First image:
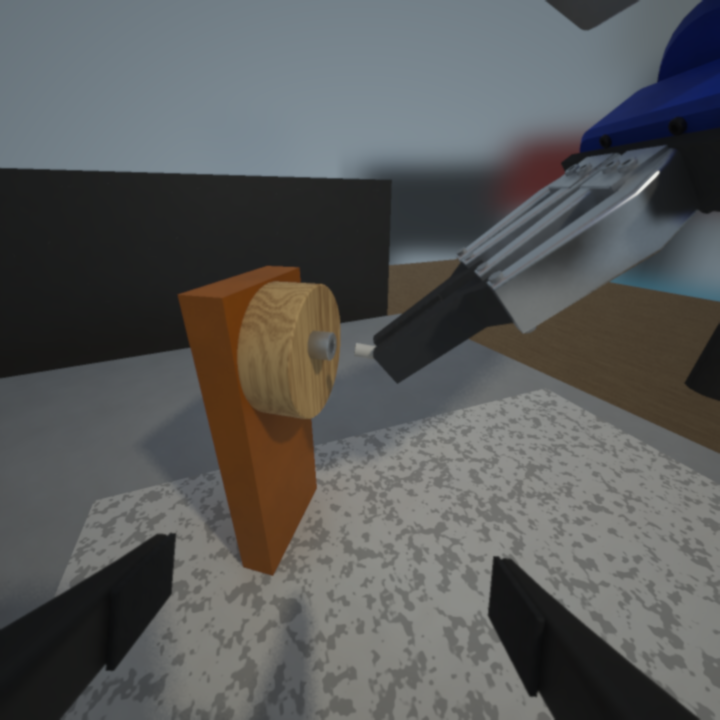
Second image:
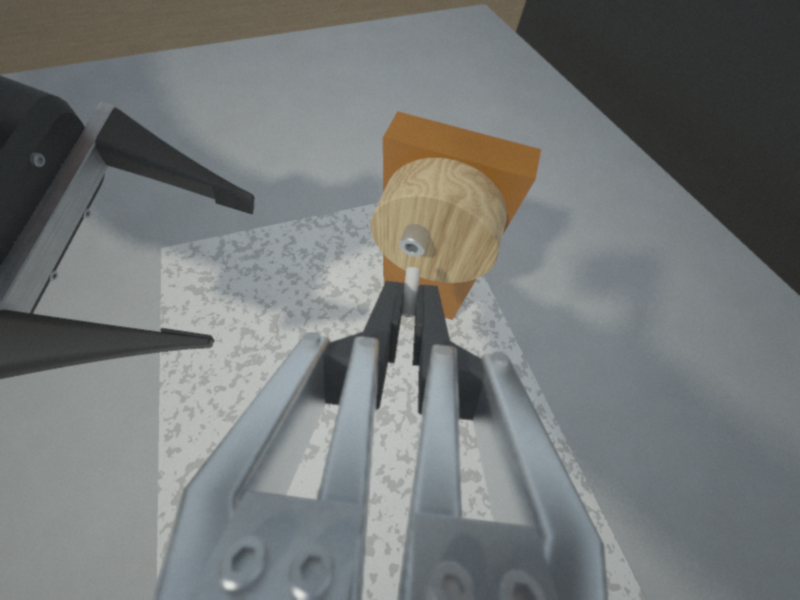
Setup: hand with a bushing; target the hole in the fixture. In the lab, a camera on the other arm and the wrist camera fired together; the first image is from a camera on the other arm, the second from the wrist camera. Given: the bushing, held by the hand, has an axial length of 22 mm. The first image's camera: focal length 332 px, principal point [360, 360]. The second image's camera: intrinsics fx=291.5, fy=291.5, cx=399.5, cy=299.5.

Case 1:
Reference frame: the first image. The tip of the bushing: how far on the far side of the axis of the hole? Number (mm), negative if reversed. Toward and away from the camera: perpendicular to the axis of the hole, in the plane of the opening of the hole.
5
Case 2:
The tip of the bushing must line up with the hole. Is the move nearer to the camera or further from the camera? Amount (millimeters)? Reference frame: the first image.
5 mm nearer
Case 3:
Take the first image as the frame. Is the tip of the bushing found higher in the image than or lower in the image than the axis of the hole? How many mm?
0 mm
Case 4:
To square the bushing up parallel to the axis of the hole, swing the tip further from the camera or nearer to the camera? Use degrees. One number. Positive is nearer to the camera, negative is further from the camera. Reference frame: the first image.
-16
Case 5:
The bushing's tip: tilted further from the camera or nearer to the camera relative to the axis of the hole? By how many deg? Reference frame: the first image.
16° nearer
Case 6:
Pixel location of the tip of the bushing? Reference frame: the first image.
[355, 349]
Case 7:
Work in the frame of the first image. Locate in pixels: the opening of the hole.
[332, 346]
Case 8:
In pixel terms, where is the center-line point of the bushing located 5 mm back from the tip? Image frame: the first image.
[365, 351]
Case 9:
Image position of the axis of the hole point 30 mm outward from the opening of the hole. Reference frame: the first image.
[398, 353]
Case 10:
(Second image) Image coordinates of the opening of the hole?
[411, 248]
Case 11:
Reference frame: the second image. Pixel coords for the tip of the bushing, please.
[413, 269]
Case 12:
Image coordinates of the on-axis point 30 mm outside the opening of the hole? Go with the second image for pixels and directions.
[390, 303]
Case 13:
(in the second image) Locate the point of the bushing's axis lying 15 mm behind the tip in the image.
[409, 301]
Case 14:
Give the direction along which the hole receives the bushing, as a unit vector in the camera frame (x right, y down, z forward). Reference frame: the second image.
[0.32, -0.85, 0.42]
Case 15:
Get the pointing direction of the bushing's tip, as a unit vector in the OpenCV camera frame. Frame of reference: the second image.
[0.11, -0.96, 0.27]
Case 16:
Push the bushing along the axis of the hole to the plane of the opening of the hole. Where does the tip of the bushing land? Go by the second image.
[419, 253]
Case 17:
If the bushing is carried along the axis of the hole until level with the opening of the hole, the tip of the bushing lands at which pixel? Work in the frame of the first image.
[335, 347]
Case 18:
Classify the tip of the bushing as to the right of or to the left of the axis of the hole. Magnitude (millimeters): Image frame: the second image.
4 mm right
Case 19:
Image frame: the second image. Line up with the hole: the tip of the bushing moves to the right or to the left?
left
